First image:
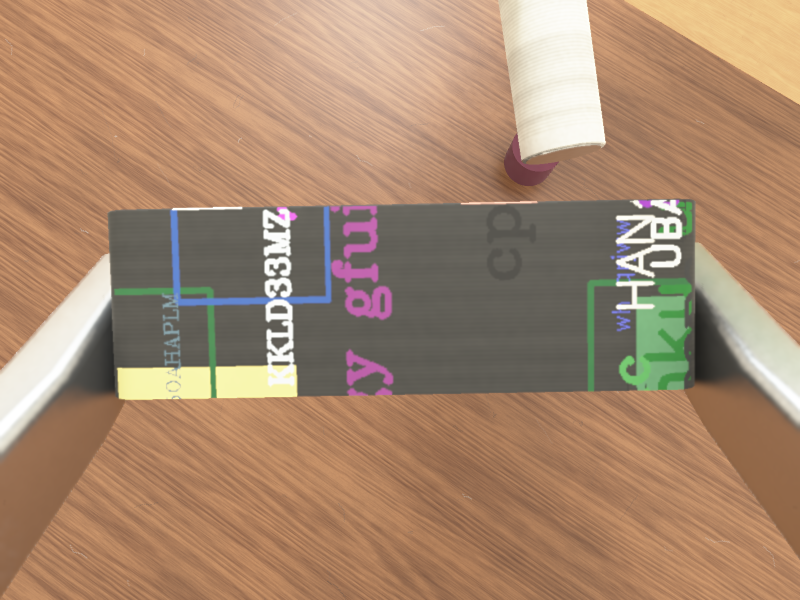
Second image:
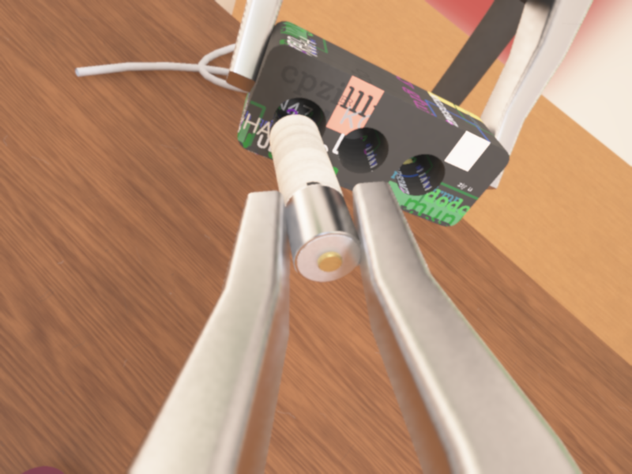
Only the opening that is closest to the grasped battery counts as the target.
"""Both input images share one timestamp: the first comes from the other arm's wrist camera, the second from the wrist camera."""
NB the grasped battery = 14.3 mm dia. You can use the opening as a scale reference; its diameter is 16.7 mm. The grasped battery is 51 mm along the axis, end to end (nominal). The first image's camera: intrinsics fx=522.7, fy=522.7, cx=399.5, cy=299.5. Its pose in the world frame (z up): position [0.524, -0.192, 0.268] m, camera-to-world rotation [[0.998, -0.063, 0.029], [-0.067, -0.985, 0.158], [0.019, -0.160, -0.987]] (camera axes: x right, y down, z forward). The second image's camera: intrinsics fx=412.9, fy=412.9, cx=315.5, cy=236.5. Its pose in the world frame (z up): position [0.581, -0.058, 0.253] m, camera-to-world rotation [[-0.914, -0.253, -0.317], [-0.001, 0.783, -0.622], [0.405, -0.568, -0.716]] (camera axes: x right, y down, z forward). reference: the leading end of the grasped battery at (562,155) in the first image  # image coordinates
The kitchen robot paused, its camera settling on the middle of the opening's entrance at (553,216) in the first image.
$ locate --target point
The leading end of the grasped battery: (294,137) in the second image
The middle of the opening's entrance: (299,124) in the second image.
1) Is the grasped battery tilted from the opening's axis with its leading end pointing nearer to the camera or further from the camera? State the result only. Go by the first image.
Further
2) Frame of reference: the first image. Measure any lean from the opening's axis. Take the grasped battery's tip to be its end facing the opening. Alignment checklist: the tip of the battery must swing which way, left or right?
left
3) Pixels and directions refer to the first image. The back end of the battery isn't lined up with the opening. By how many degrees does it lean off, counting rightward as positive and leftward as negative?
-7.5°
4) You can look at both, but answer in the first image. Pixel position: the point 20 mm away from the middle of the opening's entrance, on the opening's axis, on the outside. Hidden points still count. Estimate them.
(552,101)
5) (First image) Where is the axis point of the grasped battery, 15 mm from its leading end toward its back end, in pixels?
(550,69)
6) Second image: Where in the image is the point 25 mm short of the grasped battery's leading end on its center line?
(308,187)
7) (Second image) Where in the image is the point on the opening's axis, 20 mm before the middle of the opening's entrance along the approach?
(300,155)
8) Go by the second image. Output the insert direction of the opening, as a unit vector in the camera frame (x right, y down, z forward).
[-0.04, -0.64, 0.77]
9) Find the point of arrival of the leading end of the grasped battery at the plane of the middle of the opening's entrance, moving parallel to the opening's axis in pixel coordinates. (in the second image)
(294,121)
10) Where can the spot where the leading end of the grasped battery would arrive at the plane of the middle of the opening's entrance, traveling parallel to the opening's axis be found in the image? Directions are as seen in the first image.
(563,215)
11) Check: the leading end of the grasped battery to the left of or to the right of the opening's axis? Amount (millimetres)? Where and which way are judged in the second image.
1.6 mm left
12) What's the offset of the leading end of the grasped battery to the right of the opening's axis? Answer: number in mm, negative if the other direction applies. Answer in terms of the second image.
-1.6
